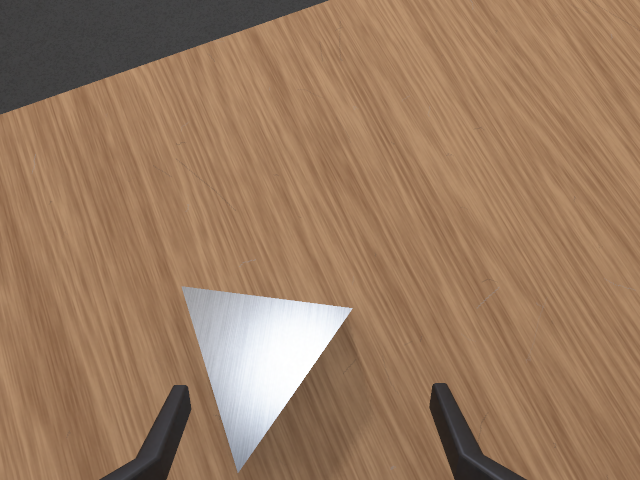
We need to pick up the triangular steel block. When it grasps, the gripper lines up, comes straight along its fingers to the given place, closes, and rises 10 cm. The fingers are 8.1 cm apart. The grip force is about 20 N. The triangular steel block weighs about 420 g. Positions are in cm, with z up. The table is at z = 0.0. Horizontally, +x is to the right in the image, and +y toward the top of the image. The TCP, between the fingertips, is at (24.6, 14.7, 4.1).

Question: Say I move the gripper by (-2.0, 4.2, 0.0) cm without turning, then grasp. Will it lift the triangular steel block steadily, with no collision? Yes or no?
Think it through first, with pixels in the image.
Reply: Open fingertips: (145, 276) and (368, 275)
Their height above the table: 4.0 cm
Way in: clear.
Between the pads: nothing. They close 1.9 cm to the side of it.
Answer: No

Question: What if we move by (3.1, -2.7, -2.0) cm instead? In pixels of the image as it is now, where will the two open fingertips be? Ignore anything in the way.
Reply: (285, 474) and (506, 472)

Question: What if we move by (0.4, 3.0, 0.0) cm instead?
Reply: (210, 307) and (436, 307)

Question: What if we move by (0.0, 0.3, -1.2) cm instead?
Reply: (199, 386) and (421, 384)

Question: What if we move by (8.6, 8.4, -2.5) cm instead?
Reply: (412, 196) and (586, 196)

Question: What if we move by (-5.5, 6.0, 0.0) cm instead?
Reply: (56, 227) and (273, 227)
